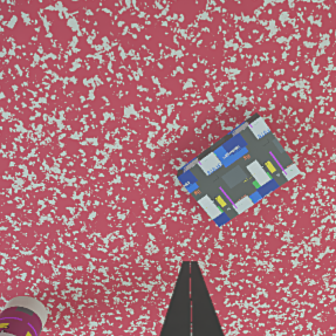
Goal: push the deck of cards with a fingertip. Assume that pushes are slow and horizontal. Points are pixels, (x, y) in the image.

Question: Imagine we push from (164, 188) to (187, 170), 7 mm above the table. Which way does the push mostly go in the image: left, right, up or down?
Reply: right

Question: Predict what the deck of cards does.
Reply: It slides, and turns clockwise by about 10° (seen from above).
